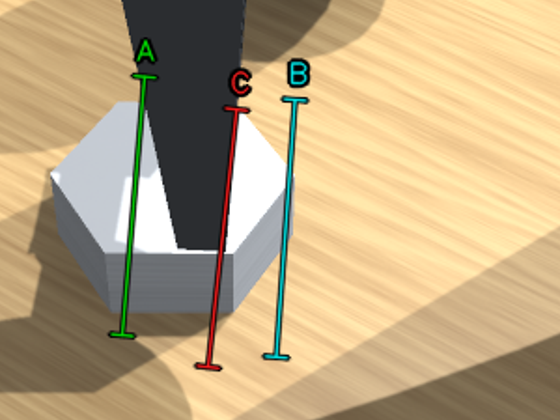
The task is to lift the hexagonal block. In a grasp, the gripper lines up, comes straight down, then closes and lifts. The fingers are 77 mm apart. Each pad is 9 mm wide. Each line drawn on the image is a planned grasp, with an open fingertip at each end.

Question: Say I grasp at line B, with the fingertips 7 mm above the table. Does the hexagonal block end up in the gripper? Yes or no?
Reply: No
